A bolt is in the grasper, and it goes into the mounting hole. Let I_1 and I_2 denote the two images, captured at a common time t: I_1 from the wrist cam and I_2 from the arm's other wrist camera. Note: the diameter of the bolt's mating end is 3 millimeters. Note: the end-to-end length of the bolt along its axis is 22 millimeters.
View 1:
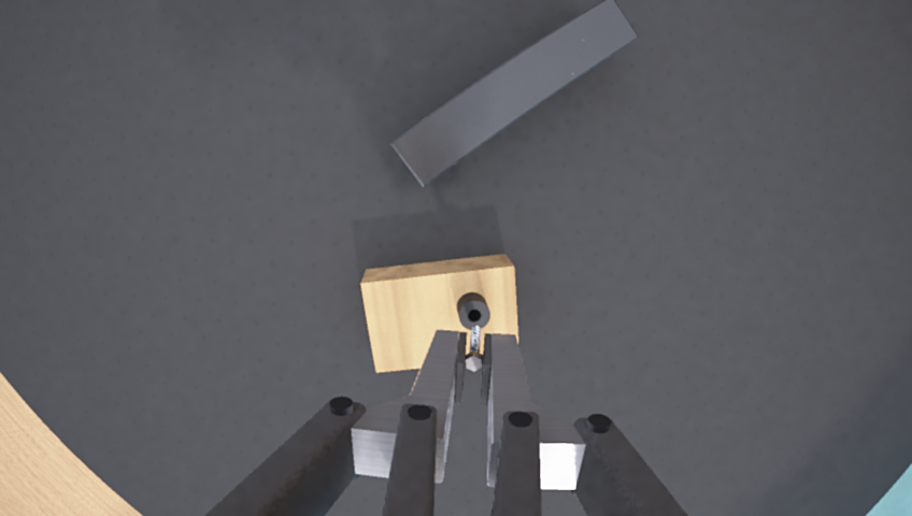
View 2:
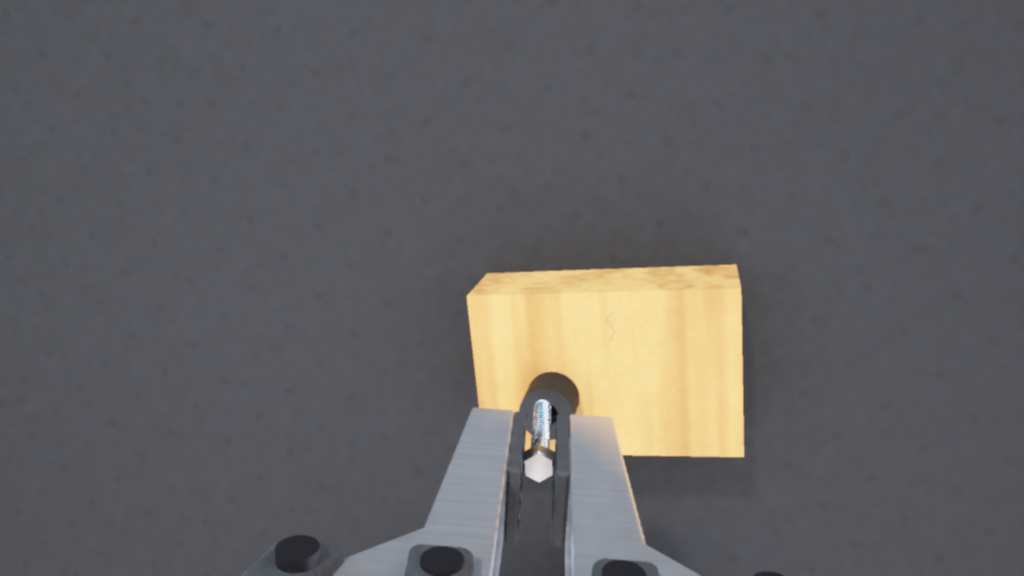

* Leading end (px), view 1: [476, 329]
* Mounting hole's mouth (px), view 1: [474, 315]
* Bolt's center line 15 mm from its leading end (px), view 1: [474, 352]
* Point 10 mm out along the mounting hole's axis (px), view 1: [478, 328]
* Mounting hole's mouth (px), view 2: [545, 415]
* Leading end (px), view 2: [542, 407]
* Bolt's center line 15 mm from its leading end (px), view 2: [539, 446]
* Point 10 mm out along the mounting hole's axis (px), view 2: [535, 440]
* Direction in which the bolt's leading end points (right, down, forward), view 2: [0.06, -0.27, 0.96]
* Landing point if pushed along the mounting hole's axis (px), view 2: [545, 398]
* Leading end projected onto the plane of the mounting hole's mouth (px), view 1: [474, 325]
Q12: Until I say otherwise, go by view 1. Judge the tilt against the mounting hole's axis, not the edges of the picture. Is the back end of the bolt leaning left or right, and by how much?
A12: Left, 8°
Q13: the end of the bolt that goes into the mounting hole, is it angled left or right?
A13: right
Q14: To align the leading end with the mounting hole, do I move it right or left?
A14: Right
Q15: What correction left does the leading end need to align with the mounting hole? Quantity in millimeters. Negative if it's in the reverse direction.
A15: -0.9
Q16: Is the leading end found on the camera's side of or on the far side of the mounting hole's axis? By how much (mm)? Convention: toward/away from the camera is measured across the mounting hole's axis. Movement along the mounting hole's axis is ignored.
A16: 3.0 mm to the far side
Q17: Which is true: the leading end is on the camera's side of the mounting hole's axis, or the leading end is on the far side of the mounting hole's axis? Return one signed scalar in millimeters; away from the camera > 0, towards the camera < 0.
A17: +3.0
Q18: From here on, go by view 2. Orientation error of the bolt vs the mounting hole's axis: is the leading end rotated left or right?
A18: Left
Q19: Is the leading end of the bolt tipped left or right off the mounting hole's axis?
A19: Left
